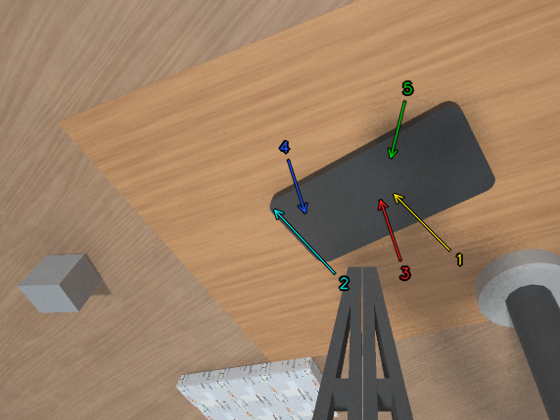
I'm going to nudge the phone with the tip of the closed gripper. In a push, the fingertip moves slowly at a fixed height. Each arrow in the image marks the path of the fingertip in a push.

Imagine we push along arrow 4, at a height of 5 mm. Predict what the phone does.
It slides, and turns counterclockwise by about 15° (seen from above).
